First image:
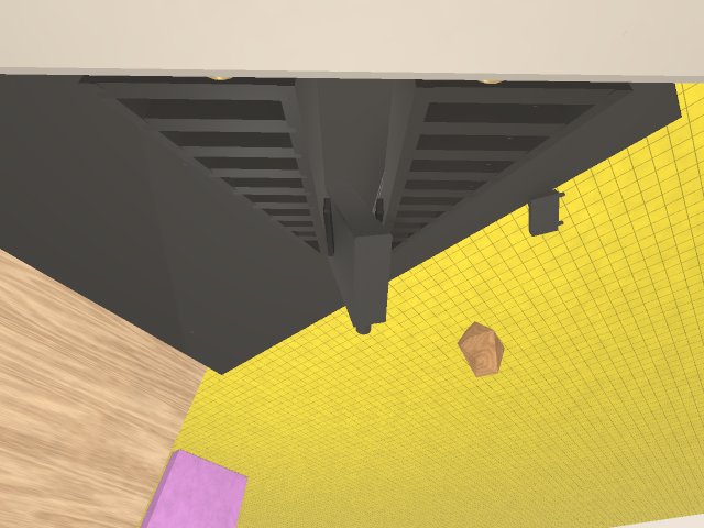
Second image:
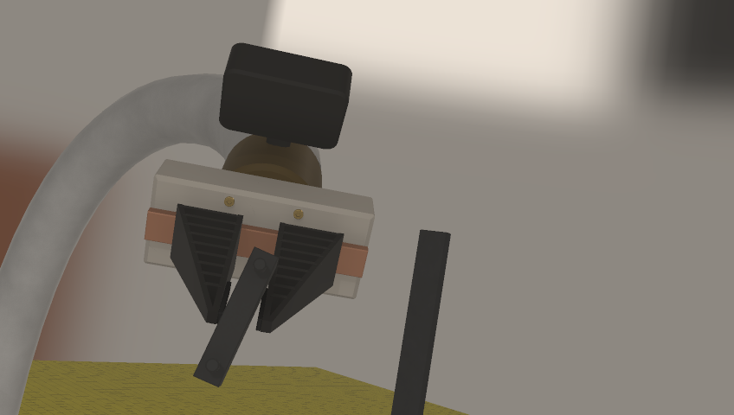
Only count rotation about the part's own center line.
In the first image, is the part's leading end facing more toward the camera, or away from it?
away

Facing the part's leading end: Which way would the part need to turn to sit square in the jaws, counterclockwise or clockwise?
counterclockwise

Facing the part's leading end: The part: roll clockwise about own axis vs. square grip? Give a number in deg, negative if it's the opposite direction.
14
